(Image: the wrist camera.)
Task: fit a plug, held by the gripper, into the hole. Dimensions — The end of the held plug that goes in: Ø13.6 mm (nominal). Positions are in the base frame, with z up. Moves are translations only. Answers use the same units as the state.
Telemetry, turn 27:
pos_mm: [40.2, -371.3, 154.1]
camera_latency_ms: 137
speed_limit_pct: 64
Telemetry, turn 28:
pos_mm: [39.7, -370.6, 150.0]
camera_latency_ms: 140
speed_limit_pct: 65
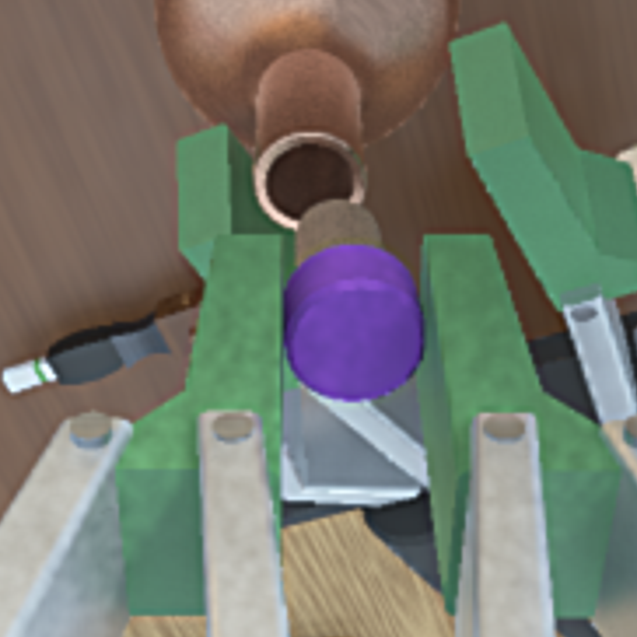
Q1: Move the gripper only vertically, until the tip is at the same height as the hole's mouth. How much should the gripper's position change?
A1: [0.0, 0.0, -10.3]
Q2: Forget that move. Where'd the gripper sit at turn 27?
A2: [40.2, -371.3, 154.1]
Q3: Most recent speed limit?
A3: 65%
